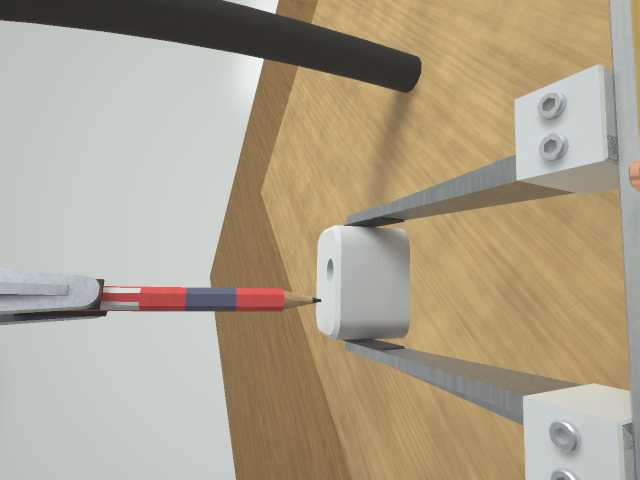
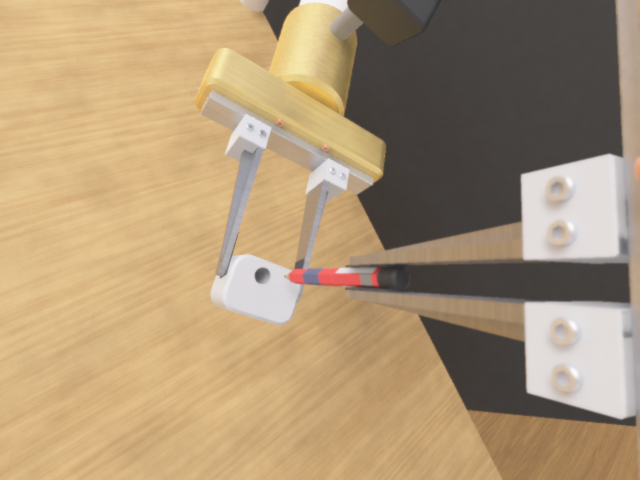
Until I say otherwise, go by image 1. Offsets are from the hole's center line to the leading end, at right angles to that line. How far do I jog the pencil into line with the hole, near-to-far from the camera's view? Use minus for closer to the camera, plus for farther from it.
+3.2 mm
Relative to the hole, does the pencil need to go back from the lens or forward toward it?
Back from the lens, 3.2 mm.
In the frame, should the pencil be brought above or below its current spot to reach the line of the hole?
Above
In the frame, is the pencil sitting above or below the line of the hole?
Below
